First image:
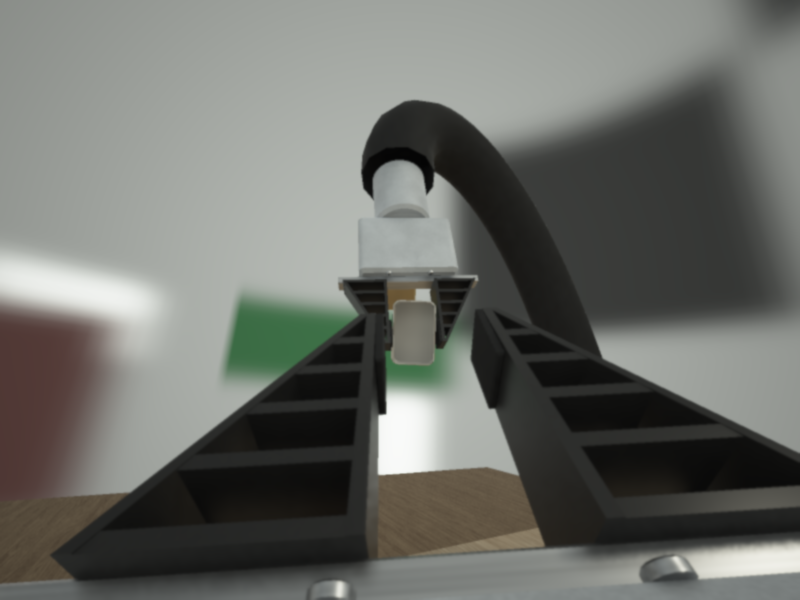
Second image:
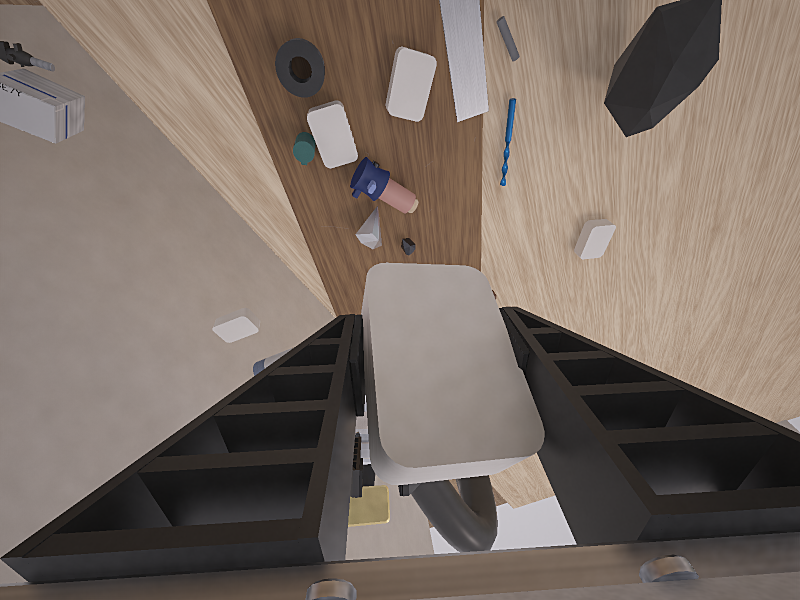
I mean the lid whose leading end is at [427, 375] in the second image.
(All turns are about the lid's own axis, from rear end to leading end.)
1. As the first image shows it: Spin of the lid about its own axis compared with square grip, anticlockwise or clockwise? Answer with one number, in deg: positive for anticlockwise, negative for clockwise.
-4

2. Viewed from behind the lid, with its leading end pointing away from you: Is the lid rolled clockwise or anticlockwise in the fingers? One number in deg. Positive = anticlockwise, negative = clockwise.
+4

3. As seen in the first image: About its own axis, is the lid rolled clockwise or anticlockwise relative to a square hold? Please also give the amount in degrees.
4° clockwise
